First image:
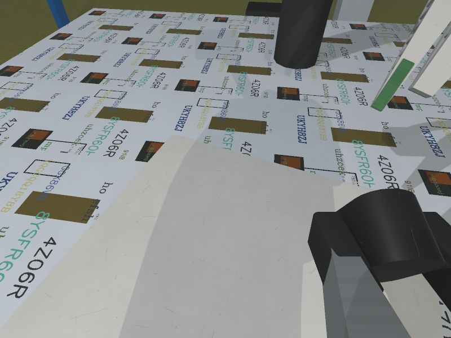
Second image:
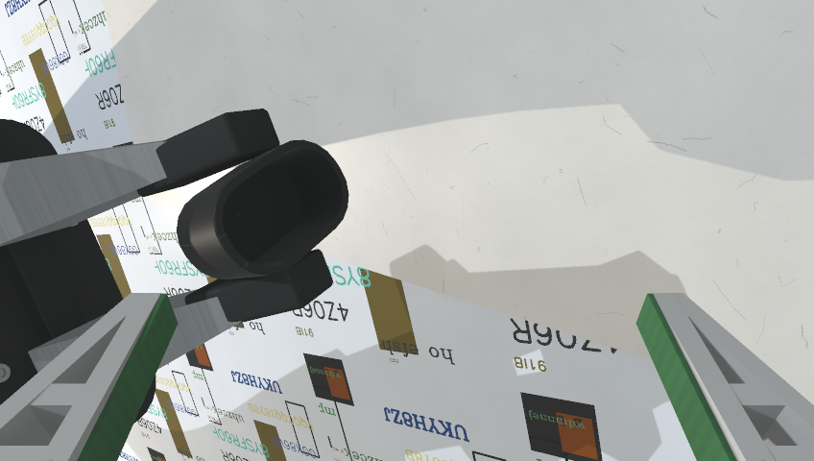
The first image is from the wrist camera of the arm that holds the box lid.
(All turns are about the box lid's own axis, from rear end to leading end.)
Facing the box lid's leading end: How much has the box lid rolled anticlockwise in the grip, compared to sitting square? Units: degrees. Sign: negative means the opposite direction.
15
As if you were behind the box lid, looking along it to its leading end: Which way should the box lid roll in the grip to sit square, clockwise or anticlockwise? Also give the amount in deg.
anticlockwise, 15°
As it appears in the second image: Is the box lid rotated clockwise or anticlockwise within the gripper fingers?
anticlockwise
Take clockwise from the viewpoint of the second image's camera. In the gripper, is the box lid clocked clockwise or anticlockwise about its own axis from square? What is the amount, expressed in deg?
anticlockwise, 15°
